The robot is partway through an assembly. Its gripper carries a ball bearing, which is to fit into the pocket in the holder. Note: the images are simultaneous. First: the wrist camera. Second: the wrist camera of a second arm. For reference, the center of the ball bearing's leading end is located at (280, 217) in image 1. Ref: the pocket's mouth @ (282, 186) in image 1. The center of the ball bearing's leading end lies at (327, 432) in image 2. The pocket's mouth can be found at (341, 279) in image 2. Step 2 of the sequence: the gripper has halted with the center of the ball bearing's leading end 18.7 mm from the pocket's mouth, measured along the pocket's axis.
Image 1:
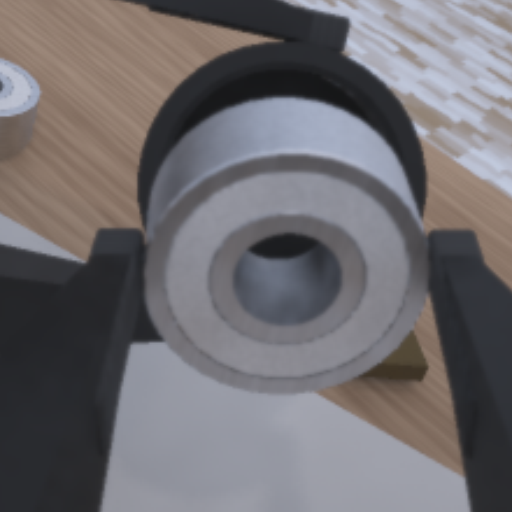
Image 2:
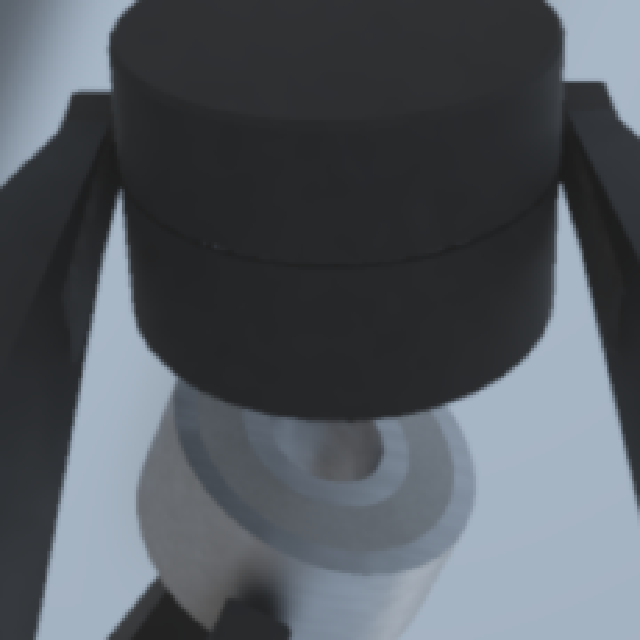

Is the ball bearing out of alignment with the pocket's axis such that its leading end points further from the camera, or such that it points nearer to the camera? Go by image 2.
Nearer
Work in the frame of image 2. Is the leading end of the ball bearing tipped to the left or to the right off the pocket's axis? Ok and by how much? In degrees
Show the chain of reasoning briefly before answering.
Leading end at (327, 432)
10 mm back along its center line: (297, 494)
If it were straight, that would be at (329, 505)
The difference has a component of 31.7 px to the left
At about 8.96 px/mm, that's 31.7 / 8.96 = 3.5 mm
Its back end leans asin(3.5 / 10) = 20° that way, so its leading end points to the right
Answer: Right, 20 degrees
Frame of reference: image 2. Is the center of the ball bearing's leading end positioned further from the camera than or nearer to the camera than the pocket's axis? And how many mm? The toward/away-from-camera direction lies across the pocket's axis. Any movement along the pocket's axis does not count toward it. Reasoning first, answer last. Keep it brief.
Leading end at (327, 432), pocket at (341, 279)
Gap along the axis ≈ 18.7 mm
Pushed straight in, it lands at (322, 285)
Its miss has a component of 5.7 px nearer to the camera
Scale that way ≈ 5.6 px/mm
Offset = 5.7 / 5.6 = 1.0 mm
Answer: Nearer, 1.0 mm
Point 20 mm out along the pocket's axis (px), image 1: (291, 205)
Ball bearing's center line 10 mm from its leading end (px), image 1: (284, 258)
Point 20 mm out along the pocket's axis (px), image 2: (345, 434)
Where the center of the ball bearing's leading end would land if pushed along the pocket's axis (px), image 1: (272, 198)
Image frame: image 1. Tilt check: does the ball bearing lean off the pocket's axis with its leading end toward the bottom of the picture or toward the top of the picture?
Up
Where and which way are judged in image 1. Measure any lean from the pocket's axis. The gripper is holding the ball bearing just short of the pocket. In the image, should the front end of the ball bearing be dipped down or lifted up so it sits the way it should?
down
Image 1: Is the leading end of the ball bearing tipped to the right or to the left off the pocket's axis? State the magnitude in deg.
0 degrees
